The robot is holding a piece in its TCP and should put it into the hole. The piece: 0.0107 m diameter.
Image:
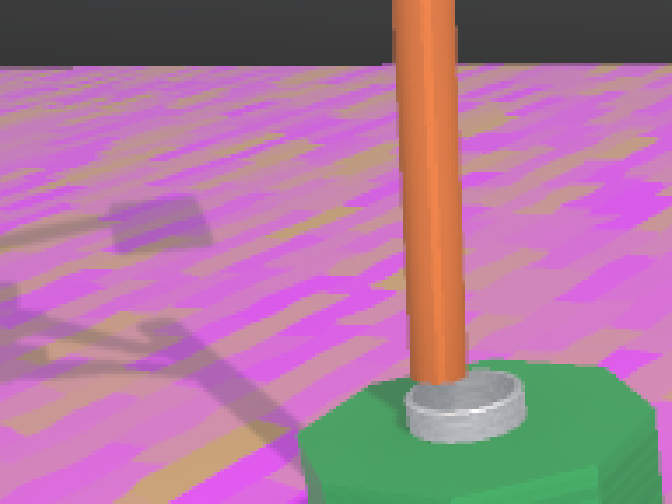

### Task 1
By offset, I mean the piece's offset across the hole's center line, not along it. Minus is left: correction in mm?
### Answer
4.2 mm
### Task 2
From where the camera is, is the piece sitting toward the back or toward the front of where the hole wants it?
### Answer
back
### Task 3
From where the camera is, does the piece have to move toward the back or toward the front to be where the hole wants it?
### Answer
front
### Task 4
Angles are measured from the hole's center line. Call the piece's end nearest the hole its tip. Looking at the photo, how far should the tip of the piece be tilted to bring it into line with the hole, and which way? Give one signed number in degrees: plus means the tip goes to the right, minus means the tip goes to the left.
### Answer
5°
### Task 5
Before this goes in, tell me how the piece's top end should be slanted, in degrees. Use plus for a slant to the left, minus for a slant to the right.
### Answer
+5°
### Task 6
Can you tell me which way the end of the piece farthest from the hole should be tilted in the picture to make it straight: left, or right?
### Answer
Left
